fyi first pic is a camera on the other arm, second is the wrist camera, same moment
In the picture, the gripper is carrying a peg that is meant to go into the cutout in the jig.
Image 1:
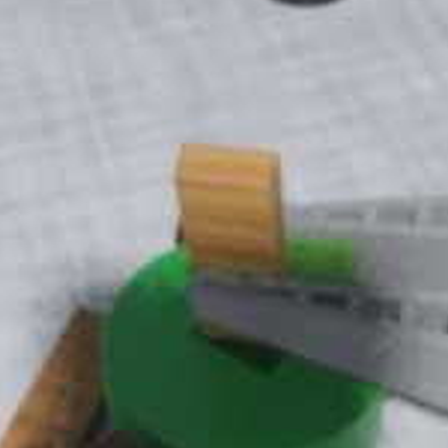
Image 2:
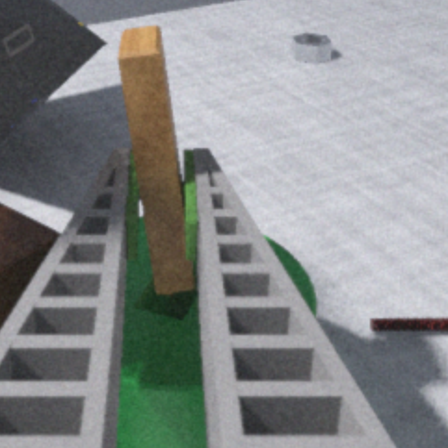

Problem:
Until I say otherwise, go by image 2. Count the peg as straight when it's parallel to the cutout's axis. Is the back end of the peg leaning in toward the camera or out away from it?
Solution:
away

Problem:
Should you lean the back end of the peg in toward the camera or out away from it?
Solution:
toward

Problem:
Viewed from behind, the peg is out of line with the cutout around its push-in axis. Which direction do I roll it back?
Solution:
Clockwise

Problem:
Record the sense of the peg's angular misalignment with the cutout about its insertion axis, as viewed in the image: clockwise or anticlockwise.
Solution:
anticlockwise

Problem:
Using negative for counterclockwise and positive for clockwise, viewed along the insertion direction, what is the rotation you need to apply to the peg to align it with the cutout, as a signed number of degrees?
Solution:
+21.6°

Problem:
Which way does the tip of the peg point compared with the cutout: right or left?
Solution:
Right

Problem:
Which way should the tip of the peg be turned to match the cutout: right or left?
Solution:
Left

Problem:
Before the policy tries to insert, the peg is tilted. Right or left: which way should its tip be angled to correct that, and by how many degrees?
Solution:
Left, 7.9 degrees
